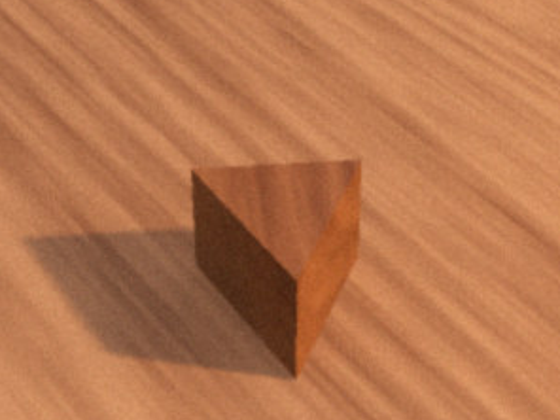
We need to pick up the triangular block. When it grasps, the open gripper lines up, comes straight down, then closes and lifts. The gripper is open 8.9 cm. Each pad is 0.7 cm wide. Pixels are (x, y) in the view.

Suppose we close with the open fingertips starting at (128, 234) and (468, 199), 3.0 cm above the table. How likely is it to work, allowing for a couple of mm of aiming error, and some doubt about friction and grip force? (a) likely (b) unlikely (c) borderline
c
